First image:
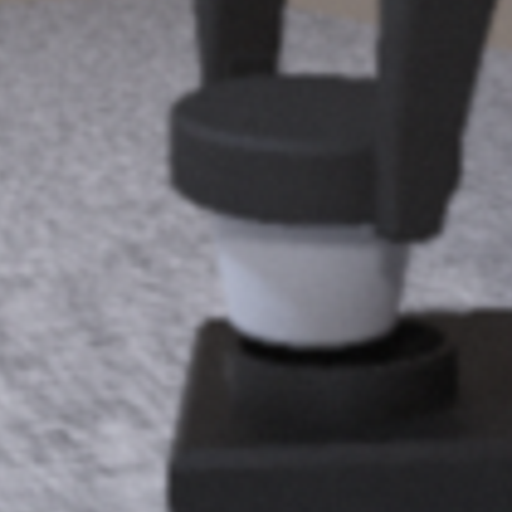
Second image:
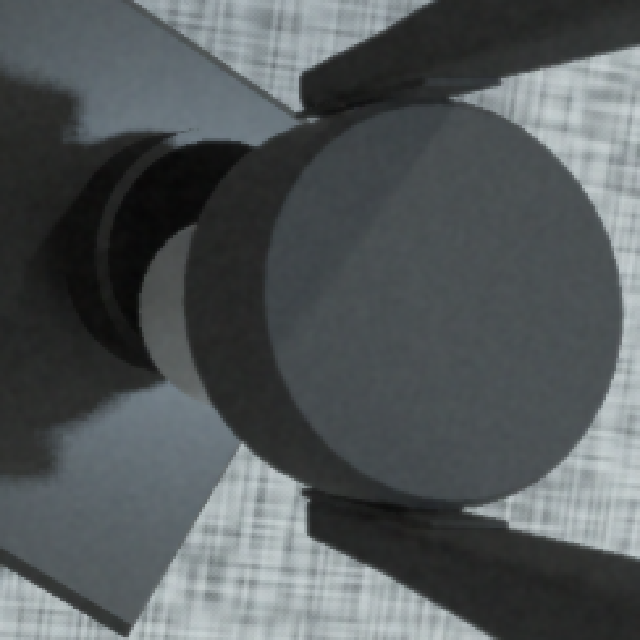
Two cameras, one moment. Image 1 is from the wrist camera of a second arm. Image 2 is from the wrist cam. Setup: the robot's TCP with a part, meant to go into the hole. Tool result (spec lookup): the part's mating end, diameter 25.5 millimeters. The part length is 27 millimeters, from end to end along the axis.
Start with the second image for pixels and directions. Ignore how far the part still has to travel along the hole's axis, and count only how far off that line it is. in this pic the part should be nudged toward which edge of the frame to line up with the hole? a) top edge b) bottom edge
a
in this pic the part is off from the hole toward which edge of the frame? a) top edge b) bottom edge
b
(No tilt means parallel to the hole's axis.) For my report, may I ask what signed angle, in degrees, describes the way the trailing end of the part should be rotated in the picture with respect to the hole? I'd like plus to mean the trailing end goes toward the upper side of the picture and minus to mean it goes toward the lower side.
-6°
